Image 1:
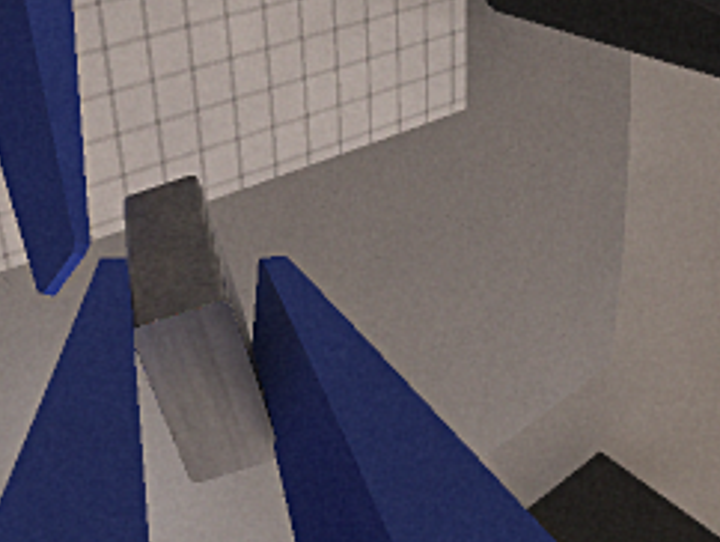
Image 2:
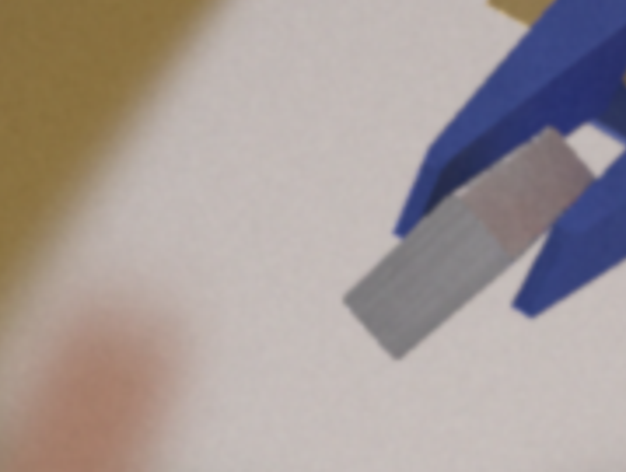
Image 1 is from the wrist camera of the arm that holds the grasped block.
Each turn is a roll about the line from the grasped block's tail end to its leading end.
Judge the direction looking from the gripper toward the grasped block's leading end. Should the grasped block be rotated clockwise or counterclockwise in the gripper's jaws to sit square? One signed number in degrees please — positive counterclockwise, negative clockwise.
-19.9
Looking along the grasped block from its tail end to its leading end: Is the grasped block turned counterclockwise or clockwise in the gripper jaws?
counterclockwise
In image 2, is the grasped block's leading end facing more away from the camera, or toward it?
toward
